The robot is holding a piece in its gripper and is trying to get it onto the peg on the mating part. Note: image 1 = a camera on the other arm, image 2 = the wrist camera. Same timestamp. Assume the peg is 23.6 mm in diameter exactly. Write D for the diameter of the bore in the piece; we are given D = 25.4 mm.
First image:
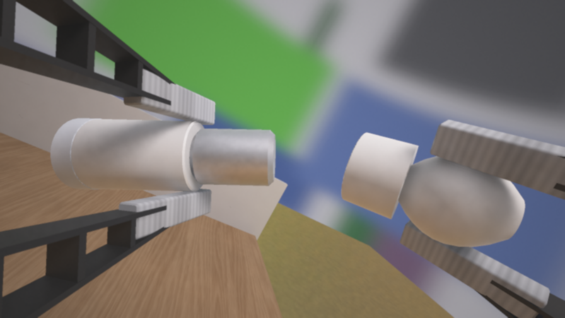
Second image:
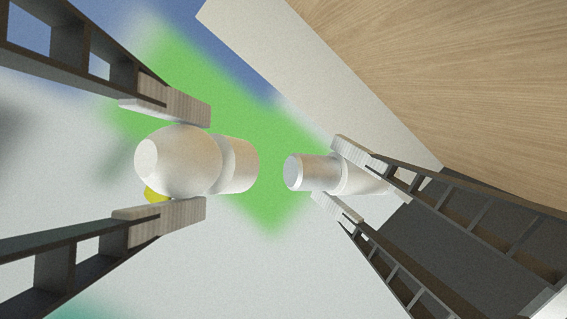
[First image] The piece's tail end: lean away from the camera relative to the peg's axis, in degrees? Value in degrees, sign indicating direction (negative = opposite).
-30
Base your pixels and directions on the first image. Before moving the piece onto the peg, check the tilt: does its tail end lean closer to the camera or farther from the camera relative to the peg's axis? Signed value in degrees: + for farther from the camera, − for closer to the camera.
-30
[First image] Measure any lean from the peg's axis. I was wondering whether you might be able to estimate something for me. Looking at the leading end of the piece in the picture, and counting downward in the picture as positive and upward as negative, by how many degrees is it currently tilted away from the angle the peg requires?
-17°
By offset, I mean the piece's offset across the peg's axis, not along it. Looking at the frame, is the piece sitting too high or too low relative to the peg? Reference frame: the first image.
Too low
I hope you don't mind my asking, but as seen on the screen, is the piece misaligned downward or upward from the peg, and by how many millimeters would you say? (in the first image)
Downward, 2.8 mm
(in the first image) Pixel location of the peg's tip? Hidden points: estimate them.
[274, 158]
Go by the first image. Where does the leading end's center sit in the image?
[355, 166]
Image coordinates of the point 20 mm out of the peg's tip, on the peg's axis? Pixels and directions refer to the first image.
[321, 159]
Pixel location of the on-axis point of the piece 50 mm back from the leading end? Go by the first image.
[508, 217]
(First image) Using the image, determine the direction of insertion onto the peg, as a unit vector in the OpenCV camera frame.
[-1.00, -0.02, 0.01]
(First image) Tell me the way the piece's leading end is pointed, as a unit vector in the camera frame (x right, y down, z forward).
[-0.82, -0.31, 0.48]
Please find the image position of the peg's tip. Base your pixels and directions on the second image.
[290, 171]
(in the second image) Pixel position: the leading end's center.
[237, 165]
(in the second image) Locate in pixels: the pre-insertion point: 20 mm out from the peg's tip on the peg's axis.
[260, 170]
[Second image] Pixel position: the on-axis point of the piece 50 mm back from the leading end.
[148, 158]
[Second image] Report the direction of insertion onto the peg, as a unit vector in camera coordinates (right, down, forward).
[0.89, 0.06, 0.46]
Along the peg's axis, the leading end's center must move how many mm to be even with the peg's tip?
34.1 mm
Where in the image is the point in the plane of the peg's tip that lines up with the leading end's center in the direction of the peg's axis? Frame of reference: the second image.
[292, 168]
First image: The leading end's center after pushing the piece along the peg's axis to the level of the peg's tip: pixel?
[274, 164]
